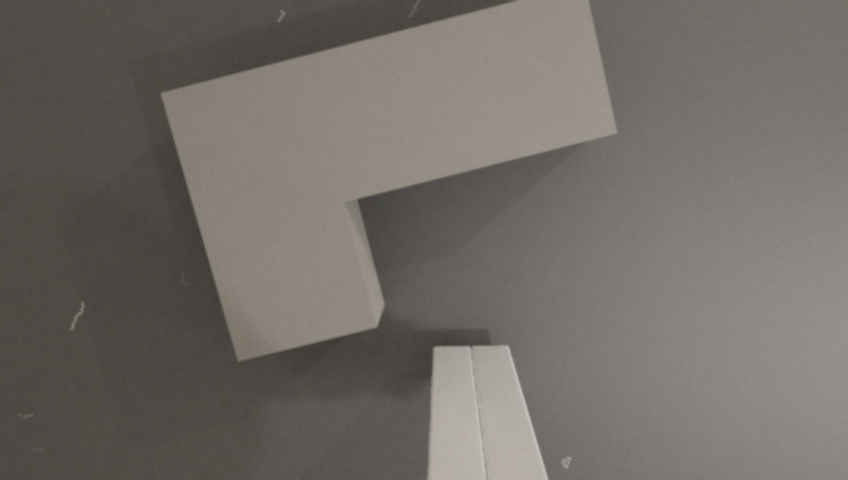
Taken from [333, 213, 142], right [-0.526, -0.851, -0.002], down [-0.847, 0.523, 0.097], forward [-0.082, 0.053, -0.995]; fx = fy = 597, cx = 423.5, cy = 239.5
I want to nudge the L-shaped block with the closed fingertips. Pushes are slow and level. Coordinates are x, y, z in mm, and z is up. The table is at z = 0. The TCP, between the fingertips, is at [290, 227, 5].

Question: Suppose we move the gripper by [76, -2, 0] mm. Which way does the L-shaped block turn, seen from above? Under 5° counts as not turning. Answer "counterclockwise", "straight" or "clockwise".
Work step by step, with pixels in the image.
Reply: The push goes from [470, 366] to [303, 84].
In the image, it goes mostly up.
The center of mass is at [370, 156].
The push's line passes left of the center of mass.
Pushing up, left of the center of mass, turns it clockwise.
Answer: clockwise

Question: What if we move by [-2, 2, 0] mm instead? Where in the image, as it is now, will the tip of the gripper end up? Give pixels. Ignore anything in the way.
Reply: [468, 376]

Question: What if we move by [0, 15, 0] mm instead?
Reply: [417, 398]

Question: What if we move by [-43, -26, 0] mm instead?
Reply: [654, 460]

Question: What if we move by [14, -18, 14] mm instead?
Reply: [512, 287]
